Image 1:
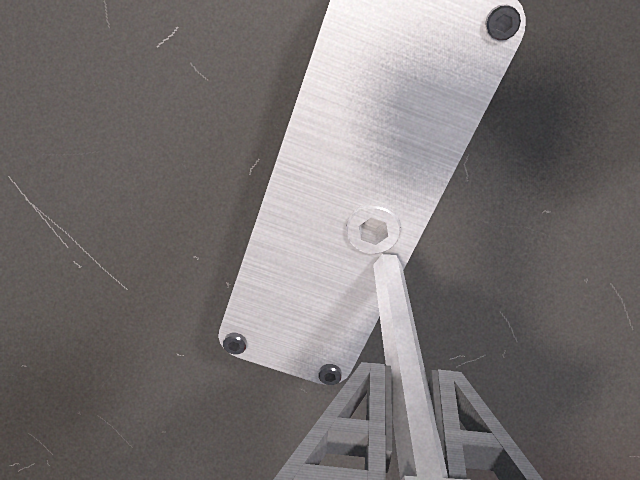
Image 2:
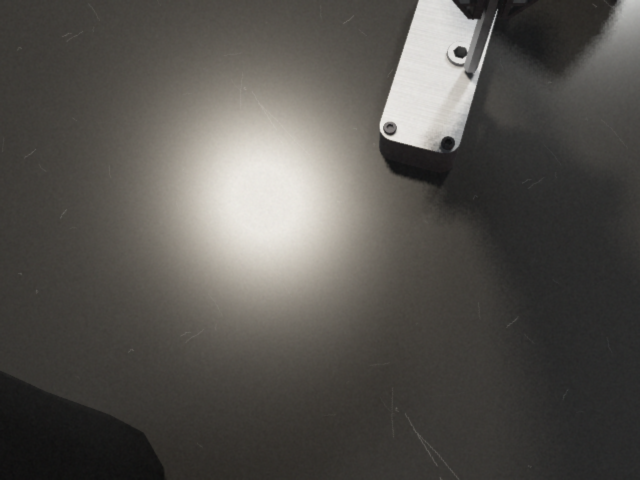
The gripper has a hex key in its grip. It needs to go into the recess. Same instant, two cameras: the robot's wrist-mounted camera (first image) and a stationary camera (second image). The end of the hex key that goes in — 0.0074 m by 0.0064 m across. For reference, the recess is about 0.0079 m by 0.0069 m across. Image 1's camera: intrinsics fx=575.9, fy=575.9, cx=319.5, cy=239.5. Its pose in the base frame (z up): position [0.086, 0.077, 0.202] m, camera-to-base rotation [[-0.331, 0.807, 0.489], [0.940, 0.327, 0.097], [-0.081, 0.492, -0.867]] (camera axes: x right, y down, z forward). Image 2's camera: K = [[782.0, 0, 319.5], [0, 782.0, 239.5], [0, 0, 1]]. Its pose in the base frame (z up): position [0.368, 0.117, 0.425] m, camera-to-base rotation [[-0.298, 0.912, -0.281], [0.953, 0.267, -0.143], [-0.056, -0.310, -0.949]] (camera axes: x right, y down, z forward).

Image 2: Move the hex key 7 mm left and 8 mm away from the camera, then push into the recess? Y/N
No. Swing the hex key's rear end 2° left and 4° towards the camera, pivoting on its tip. Turn it 16° clockwise, as seen from its rear end. Then make that move, and guide it straight in.
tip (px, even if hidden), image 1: (387,264)
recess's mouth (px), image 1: (373,231)
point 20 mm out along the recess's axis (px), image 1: (373,275)
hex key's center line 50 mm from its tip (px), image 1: (411,401)
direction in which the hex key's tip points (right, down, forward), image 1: [0.02, -0.44, 0.90]
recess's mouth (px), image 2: (460,52)
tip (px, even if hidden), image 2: (470,67)
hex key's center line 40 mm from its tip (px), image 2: (486,17)
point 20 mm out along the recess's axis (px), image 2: (465,29)
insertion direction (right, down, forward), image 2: [0.06, 0.31, 0.95]
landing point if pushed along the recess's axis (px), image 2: (470,68)
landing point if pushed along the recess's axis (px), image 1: (387,264)

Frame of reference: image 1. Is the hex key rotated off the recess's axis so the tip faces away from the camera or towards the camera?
away

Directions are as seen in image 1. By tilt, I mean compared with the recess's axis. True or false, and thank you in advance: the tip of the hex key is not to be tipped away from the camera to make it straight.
True
